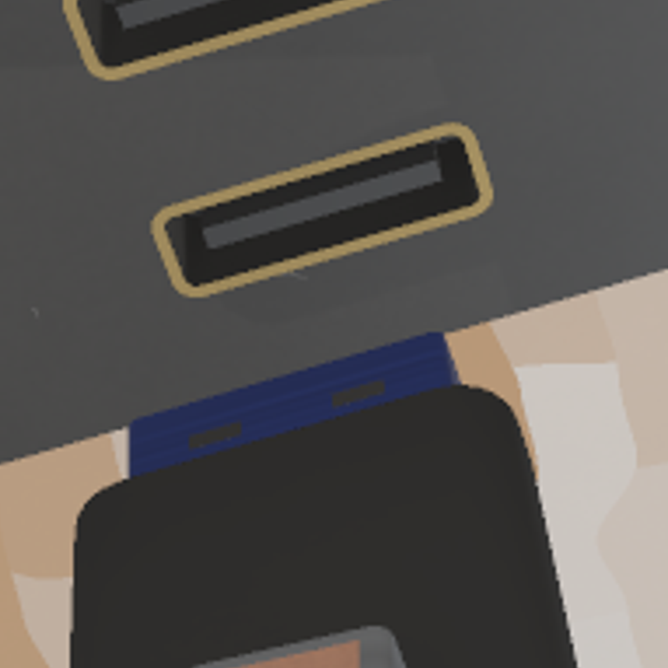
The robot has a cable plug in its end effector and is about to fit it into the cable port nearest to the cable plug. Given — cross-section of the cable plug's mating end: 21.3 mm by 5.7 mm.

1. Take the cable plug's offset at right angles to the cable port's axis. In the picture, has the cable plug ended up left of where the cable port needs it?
Yes
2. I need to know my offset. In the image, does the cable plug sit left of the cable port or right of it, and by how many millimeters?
Left of it, 3.1 mm
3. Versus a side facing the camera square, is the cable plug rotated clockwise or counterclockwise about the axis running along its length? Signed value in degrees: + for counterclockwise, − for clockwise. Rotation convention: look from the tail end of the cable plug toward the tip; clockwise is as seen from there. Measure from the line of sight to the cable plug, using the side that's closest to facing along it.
13.0
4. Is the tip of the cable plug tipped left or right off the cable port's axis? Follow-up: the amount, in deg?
Left, 0.1 deg
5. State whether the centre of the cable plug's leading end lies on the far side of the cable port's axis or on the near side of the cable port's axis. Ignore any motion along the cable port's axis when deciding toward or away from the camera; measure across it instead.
Far side
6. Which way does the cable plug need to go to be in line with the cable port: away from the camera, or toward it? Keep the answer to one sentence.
It needs to go toward the camera.
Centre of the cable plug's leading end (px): (296, 408)
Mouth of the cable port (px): (322, 211)
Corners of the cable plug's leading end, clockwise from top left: (124, 419), (442, 326), (466, 396), (153, 488)
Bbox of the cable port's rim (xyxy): [160, 130, 483, 289]
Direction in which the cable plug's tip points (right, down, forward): [-0.07, -0.41, 0.91]
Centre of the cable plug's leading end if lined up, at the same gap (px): (338, 344)
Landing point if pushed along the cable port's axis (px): (284, 270)
